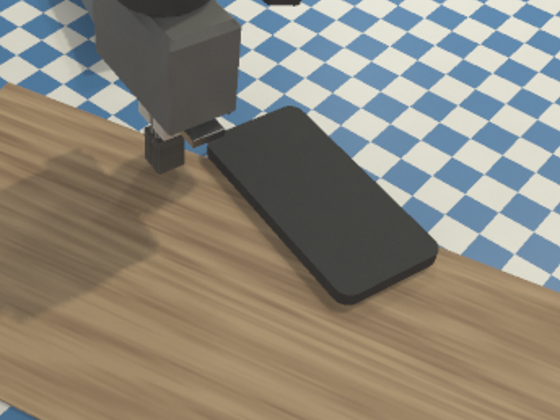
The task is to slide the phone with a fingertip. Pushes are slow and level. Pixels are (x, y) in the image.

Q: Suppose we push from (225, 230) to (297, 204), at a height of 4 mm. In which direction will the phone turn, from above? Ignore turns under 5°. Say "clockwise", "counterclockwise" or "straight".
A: straight
